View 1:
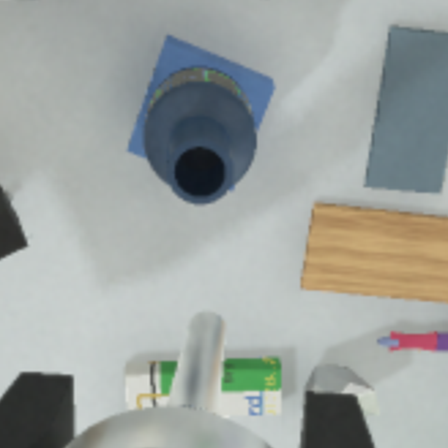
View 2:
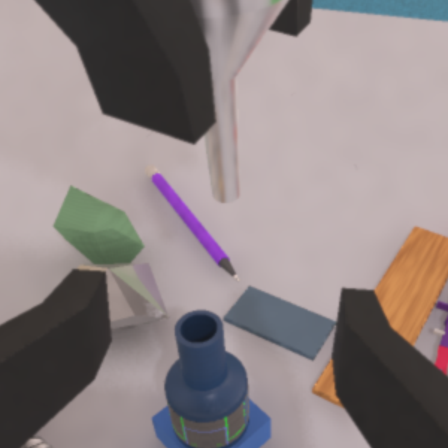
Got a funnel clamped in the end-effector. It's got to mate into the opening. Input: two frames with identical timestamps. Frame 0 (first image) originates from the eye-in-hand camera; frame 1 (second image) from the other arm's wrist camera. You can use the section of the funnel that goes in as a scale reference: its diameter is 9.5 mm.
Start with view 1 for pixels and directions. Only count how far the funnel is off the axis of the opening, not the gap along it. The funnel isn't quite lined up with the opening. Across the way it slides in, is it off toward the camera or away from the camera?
away
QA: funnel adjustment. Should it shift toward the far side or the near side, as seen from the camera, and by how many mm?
Near side, 14.2 mm
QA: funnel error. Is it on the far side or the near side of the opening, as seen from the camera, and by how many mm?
Far side, 14.2 mm
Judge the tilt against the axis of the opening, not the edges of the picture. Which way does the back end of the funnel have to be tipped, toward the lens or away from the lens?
Toward the lens
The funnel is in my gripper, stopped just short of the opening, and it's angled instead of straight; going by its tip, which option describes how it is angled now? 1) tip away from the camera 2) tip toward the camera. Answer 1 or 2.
2
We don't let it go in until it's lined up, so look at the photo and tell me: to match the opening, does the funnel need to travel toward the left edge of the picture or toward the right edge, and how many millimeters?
Toward the left edge, 1.4 mm
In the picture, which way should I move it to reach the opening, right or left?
left
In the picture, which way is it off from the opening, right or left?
right
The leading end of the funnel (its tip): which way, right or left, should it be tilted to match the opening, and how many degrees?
Left, 5°
